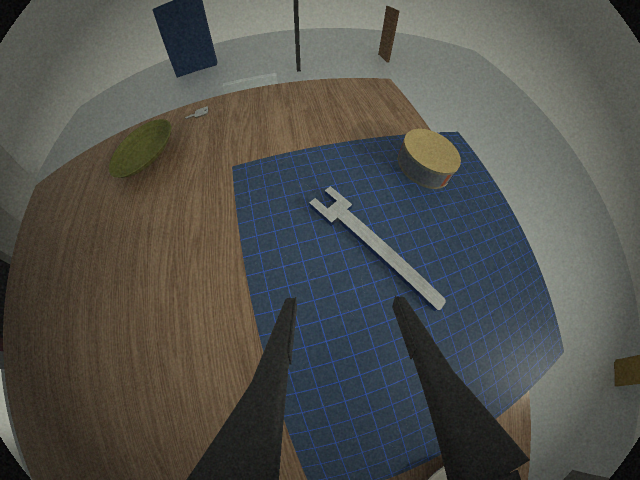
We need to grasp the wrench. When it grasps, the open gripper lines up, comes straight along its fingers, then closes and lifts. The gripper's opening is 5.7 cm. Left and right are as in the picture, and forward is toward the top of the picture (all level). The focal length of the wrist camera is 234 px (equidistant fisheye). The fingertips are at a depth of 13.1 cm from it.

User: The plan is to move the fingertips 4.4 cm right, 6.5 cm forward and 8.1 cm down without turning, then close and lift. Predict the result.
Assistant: The fingers miss it, and close on air.

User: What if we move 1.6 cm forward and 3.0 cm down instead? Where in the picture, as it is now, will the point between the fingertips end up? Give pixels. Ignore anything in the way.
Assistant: [340, 286]

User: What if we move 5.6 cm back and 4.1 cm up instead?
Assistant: [360, 421]

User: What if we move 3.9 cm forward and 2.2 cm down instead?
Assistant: [340, 253]

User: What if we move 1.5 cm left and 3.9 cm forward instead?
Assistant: [319, 241]
